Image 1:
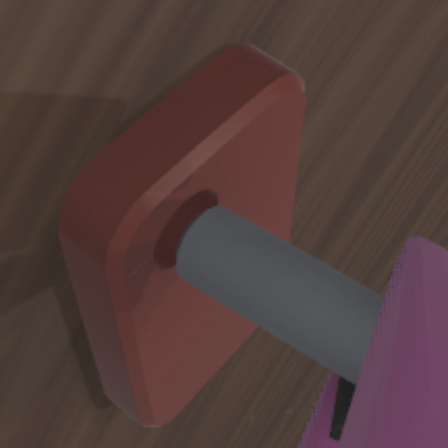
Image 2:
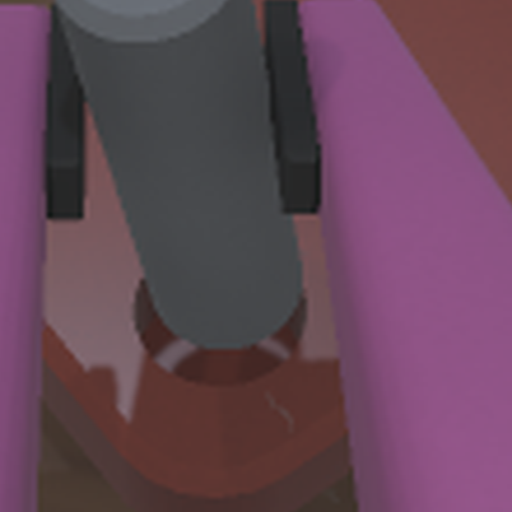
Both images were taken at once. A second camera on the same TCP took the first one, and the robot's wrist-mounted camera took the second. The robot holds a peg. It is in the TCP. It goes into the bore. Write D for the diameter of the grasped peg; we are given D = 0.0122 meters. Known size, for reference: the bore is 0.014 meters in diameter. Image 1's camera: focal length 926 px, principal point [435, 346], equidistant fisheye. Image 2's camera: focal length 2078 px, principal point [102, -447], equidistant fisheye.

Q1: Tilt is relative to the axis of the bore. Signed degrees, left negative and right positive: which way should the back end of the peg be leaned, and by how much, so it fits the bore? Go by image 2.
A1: +7.1°
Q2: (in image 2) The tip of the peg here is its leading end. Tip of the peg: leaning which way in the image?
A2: Right
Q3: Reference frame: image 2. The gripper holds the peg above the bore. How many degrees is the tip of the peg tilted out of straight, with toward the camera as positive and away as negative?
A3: -3.7°
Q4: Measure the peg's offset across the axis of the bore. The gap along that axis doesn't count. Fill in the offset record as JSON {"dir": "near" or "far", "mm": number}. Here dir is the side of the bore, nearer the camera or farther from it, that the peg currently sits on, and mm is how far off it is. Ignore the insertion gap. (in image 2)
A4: {"dir": "far", "mm": 1}
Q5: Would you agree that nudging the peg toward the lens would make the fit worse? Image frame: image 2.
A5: No
